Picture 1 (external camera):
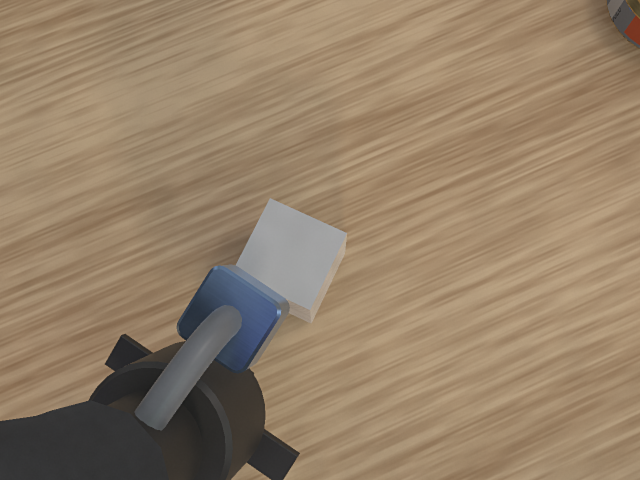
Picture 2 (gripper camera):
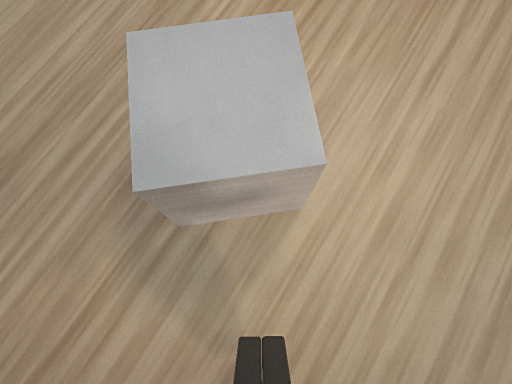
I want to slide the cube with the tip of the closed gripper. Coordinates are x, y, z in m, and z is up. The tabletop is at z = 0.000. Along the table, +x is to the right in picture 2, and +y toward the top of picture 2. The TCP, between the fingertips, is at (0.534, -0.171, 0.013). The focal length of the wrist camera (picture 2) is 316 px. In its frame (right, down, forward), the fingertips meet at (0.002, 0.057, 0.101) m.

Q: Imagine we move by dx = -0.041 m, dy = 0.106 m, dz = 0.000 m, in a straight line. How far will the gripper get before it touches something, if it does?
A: About 0.043 m

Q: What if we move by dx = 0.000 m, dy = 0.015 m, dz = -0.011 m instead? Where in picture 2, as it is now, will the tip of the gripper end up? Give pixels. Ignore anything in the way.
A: (261, 316)

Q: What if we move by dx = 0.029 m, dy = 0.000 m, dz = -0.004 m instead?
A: (349, 367)
